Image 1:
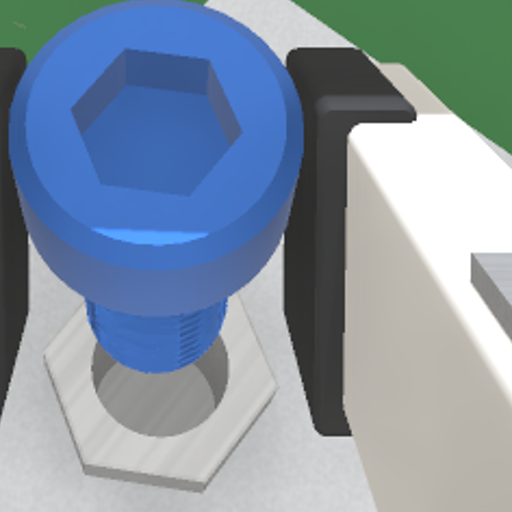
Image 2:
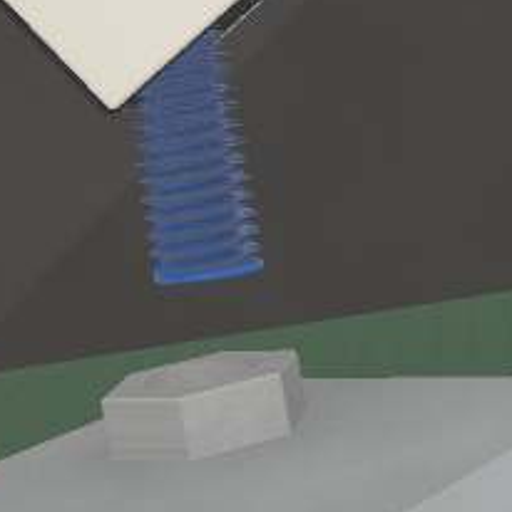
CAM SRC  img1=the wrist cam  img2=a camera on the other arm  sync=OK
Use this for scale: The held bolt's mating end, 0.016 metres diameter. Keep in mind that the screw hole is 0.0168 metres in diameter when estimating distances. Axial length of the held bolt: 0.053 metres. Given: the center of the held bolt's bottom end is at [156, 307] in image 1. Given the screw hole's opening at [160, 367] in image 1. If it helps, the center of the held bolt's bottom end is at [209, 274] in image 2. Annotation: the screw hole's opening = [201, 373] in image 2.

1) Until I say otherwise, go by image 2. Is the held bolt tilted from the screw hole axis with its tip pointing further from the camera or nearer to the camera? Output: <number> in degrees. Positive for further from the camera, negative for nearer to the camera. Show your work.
If it were straight, the held bolt would be seen about 82° from end-on
It's seen about 83° from end-on
Its tail end leans 83 - 82 = 1° further from the camera, so its tip points nearer to the camera
Answer: -1

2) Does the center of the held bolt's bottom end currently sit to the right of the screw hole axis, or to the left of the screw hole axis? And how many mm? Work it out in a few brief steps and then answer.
Tip at [209, 274], screw hole at [201, 373]
Gap along the axis ≈ 13.9 mm
Pushed straight in, it lands at [227, 367]
Its miss has a component of 27.1 px to the right
Scale that way ≈ 7.14 px/mm
Offset = 27.1 / 7.14 = 3.8 mm
Answer: 3.8 mm right

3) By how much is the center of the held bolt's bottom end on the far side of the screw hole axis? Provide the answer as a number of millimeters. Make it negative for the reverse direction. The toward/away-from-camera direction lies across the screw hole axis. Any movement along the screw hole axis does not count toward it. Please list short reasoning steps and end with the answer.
Image 2: tip at [209, 274], screw hole at [201, 373]
Image 1: tip at [156, 307], screw hole at [160, 367]
Let g be the gap along the axis, d the offset away from image 2's camera, and s the offset to the right in image 2
s ≈ 3.8 mm
In image 2 it looks 13.7 mm out along the axis: 0.98 g + 0.19 d = 13.7
In image 1 it looks -1.4 mm across the axis (right is positive): -0.97 d - 0.23 s = -1.4
Solving: g = 13.9 mm, d = 0.5 mm
Answer: 0.5
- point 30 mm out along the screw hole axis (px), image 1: [168, 303]
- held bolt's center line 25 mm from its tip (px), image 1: [156, 235]
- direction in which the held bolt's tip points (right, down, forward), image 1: [0.00, 0.46, 0.89]
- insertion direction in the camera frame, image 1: [-0.03, 0.43, 0.90]
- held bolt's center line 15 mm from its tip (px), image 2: [193, 170]
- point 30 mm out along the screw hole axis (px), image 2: [160, 168]
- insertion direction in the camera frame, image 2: [0.14, 0.97, 0.19]
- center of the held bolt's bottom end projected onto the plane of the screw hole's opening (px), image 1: [153, 336]

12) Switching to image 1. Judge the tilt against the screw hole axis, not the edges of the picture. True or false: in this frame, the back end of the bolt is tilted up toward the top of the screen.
True

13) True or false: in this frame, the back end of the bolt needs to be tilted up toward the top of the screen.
False
